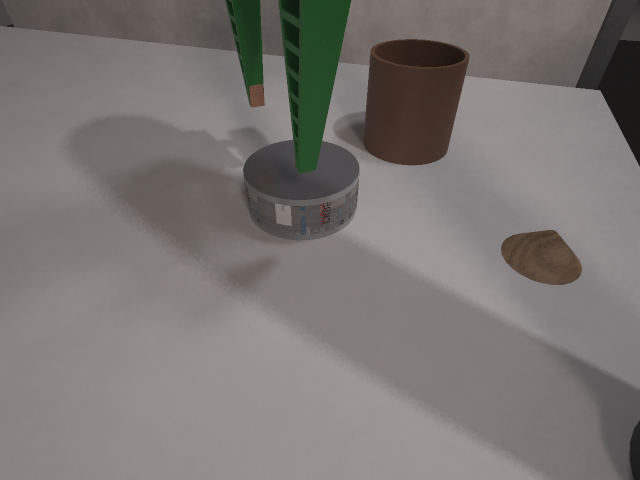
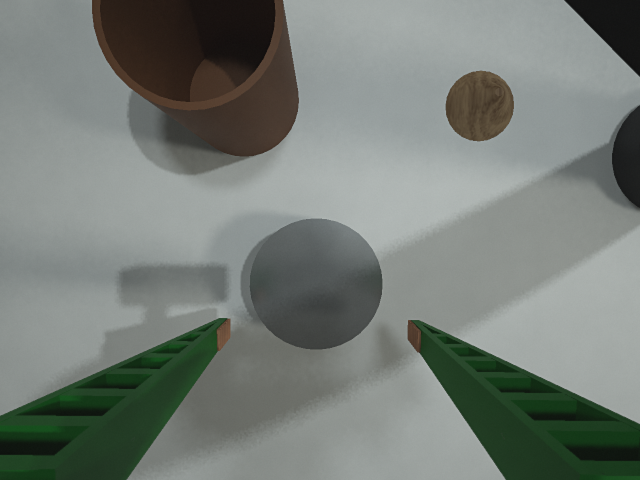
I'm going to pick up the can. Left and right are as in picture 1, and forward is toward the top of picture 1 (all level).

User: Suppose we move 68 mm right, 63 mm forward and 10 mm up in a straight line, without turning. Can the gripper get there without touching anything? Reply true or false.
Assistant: true
